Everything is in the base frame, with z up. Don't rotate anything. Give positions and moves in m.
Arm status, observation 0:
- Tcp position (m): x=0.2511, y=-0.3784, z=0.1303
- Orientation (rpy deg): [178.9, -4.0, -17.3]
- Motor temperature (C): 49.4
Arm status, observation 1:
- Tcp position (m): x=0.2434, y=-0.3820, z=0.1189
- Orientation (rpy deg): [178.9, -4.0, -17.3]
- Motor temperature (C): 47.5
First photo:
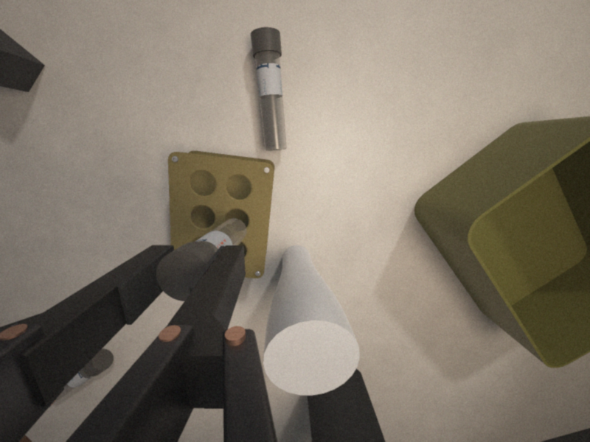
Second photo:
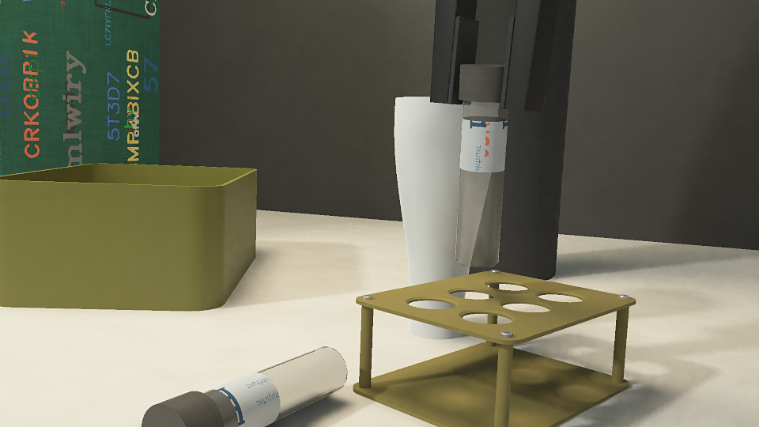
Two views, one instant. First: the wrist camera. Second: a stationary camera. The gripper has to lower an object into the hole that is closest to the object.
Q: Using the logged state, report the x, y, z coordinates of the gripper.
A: x=0.2434, y=-0.3820, z=0.1189

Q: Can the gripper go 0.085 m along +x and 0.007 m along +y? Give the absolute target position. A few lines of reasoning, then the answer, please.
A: Now at x=0.2434, y=-0.3820, z=0.1189
Move by x=0.0850, y=0.0070, z=0.0000
x: 0.2434 + 0.0850 = 0.3284
y: -0.3820 + 0.0070 = -0.3750
z: 0.1189 + 0.0000 = 0.1189
Answer: x=0.3284, y=-0.3750, z=0.1189

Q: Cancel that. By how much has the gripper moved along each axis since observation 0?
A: x=-0.0077, y=-0.0036, z=-0.0114
